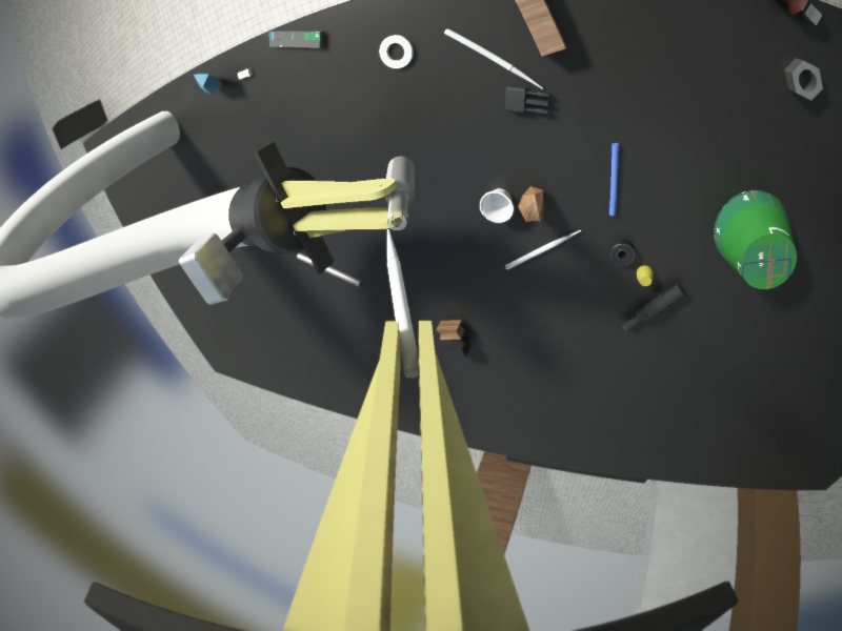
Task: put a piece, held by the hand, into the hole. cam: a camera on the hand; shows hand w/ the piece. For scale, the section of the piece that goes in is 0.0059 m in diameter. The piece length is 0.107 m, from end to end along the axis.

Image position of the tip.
[388, 230]
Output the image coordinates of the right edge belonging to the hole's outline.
[402, 222]
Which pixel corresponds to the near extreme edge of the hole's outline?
[397, 217]
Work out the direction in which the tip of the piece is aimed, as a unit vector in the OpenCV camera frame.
[-0.15, -0.65, 0.75]
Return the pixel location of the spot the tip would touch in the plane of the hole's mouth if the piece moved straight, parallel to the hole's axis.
[389, 221]
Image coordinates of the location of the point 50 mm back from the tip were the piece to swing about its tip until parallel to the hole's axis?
[382, 282]
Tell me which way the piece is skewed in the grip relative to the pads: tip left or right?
left
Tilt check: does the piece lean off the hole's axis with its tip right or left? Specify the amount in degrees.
left, 7°
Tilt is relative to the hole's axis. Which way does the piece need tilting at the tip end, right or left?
Right
